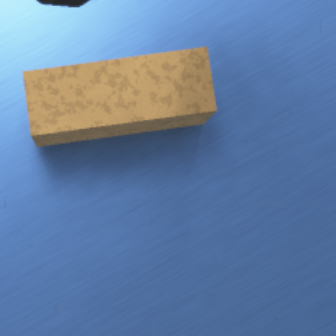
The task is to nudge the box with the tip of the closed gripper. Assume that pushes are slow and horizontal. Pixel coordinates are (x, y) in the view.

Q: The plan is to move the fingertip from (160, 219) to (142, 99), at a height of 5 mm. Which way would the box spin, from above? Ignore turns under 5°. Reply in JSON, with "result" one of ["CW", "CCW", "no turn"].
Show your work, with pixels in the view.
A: In the view, it goes mostly up.
The center of mass is at (117, 99). Projected to the push's height, it's at (116, 105).
The push's line passes right of the center of mass.
Pushing up, right of the center of mass, turns it counterclockwise.
Answer: {"result": "CCW"}
